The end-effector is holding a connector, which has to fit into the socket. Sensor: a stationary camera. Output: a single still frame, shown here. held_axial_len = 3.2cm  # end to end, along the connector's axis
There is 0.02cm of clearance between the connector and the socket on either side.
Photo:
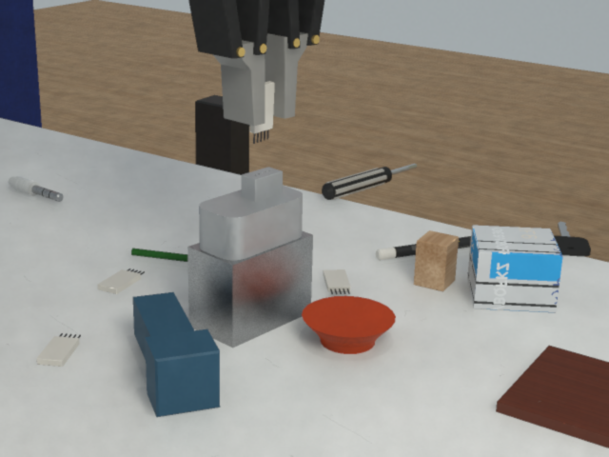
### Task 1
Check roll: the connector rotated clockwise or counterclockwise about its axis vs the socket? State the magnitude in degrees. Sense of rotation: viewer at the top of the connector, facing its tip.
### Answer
clockwise, 1 degree
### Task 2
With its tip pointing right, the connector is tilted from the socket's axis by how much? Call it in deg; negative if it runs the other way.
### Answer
-2
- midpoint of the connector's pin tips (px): (260, 141)
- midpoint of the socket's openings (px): (262, 173)
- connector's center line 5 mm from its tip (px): (261, 132)
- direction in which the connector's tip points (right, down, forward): [-0.05, 0.91, 0.42]
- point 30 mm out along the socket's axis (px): (262, 119)
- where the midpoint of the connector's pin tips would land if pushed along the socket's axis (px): (260, 173)
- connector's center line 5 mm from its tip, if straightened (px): (260, 132)
